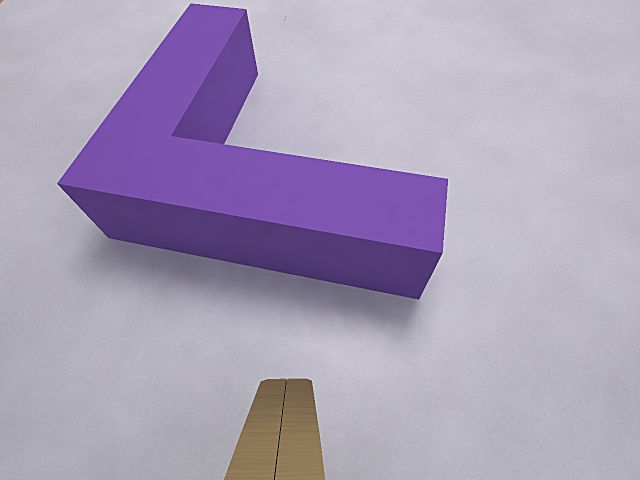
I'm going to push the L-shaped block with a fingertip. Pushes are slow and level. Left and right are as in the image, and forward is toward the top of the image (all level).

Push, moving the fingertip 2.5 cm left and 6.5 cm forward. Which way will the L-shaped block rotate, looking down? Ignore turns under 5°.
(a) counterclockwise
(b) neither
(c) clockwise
b

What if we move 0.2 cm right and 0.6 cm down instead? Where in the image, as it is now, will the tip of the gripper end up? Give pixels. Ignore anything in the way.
[298, 393]
